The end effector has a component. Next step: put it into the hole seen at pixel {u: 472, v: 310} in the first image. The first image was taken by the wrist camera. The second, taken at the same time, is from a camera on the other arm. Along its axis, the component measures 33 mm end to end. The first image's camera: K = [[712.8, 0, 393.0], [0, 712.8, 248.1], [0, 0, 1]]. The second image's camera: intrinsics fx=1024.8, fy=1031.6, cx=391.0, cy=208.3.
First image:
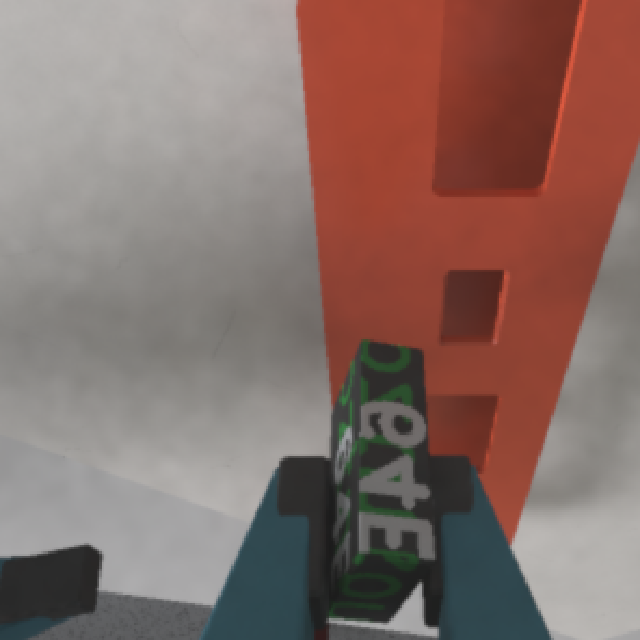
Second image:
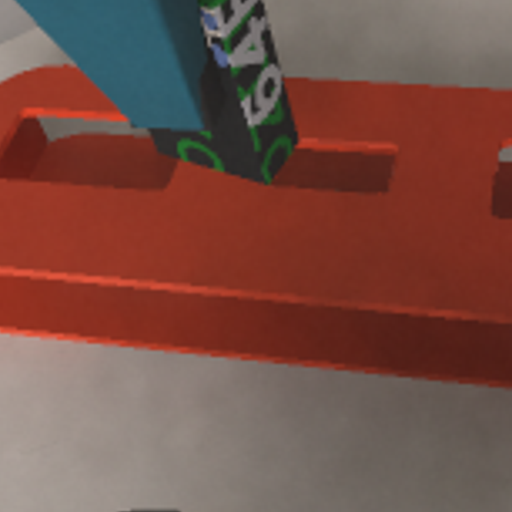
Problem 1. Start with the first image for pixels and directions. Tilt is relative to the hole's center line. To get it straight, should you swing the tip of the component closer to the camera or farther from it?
closer
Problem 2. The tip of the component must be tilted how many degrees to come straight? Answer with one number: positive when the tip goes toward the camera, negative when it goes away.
+2°
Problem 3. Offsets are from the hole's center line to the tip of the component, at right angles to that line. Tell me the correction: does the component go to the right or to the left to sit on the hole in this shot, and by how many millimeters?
To the right, 17.9 millimeters
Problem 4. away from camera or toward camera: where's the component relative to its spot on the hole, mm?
toward camera, 11.0 mm
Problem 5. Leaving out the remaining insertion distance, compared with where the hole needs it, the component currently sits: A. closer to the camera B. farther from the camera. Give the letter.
A
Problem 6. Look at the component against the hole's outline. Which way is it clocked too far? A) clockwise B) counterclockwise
A
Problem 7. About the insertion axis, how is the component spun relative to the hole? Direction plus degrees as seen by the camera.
CW 16°
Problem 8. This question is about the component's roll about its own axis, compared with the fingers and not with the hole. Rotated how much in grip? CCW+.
-16°
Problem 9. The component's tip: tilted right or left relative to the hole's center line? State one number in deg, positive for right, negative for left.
-1
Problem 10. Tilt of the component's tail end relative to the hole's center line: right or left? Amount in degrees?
Right, 1°
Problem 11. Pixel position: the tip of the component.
(375, 381)
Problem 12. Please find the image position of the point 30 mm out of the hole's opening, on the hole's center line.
(488, 450)
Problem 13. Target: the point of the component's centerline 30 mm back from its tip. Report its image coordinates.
(375, 568)
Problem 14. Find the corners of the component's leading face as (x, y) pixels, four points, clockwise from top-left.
(363, 339), (419, 348), (384, 418), (334, 410)
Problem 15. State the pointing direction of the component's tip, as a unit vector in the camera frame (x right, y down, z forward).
[-0.02, -0.68, 0.73]
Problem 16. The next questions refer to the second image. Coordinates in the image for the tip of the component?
(228, 148)
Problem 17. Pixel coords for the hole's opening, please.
(333, 164)
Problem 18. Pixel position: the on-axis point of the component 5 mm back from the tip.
(220, 125)
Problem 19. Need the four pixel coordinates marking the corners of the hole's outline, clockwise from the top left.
(283, 139), (397, 146), (386, 192), (268, 183)
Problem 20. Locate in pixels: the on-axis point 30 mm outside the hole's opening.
(308, 35)
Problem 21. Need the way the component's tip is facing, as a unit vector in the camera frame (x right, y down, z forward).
[0.12, 0.66, 0.74]
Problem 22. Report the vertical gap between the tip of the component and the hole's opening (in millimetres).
22.8 mm
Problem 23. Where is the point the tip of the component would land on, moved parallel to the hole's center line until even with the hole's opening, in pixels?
(256, 241)
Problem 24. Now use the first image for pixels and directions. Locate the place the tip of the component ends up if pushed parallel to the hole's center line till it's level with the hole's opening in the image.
(375, 277)
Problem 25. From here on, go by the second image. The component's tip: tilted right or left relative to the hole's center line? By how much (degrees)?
Right, 1°
